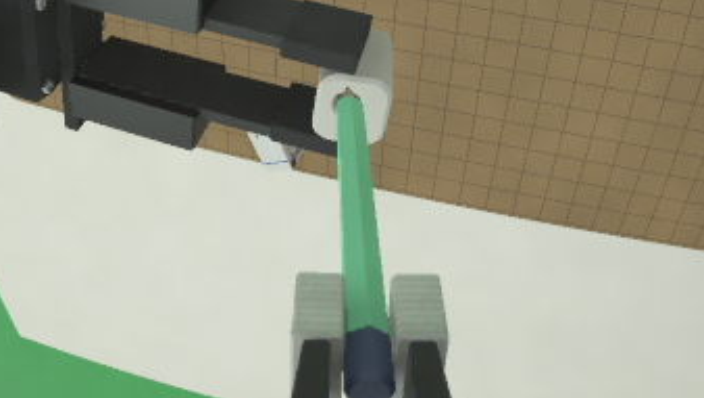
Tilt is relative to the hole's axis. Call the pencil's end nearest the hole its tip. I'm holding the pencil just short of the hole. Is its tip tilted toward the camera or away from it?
Away from the camera.
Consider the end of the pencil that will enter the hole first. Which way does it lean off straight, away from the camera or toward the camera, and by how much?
Away from the camera, 14°
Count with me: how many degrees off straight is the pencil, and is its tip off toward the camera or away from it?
14 degrees, away from the camera.
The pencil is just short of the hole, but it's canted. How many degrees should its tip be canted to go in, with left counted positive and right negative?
-4°
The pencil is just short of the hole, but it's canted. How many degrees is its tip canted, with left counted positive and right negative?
+4°
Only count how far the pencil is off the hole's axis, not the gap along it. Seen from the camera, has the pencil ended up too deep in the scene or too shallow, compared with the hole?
Too shallow
